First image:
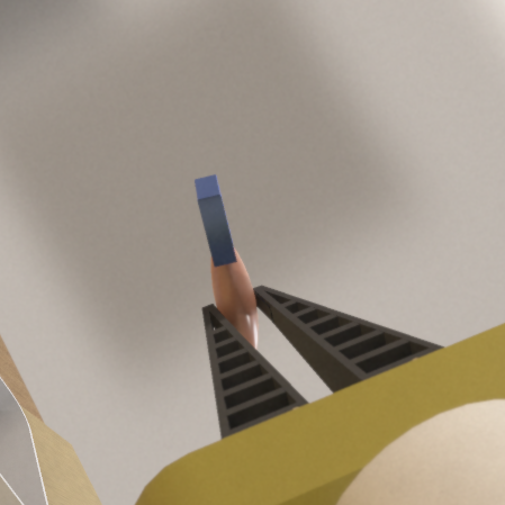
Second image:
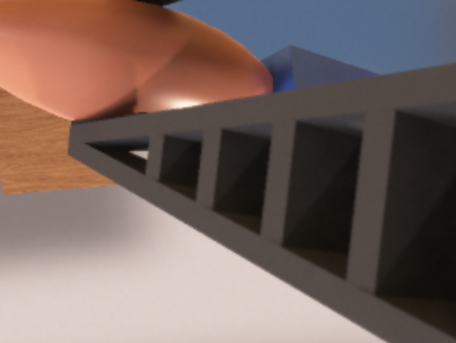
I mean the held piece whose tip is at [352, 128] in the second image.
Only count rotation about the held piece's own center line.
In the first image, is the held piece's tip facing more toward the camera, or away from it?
toward
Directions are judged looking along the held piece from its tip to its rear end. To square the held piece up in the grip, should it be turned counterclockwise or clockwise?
counterclockwise
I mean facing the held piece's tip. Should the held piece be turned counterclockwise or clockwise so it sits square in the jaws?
counterclockwise
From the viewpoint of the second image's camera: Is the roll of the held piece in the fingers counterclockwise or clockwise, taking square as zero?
counterclockwise
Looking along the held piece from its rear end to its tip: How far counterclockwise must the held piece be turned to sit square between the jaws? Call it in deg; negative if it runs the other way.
-16
